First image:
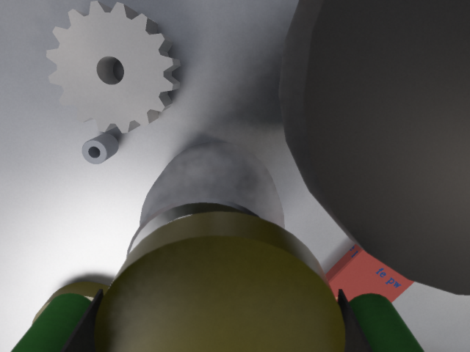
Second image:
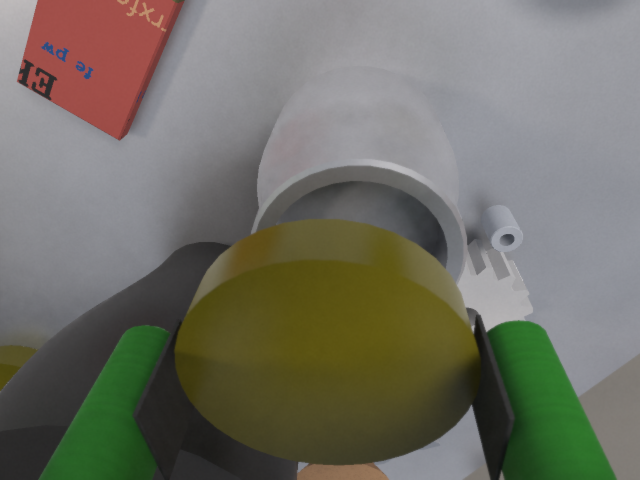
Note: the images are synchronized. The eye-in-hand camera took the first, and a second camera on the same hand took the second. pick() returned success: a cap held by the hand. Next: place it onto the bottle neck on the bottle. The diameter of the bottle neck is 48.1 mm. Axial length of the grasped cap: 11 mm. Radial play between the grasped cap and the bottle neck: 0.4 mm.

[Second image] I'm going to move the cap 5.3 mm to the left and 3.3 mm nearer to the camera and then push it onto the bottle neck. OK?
Not yet. That move goes the wrong way. Shift the cap 5.3 mm to the right and 3.3 mm nearer to the camera. Then push it straight on.
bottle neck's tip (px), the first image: [205, 274]
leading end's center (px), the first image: [221, 310]
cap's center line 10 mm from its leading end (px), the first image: [220, 343]
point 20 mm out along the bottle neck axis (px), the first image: [198, 323]
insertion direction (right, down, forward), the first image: [0.00, -0.30, 0.96]
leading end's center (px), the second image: [328, 333]
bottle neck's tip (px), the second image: [356, 261]
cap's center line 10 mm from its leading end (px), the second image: [325, 375]
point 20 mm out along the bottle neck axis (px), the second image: [356, 325]
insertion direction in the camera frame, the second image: [0.07, -0.56, 0.83]
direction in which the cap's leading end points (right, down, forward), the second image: [0.07, -0.56, 0.83]
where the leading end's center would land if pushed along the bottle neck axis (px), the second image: [332, 272]
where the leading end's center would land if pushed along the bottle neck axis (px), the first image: [224, 266]
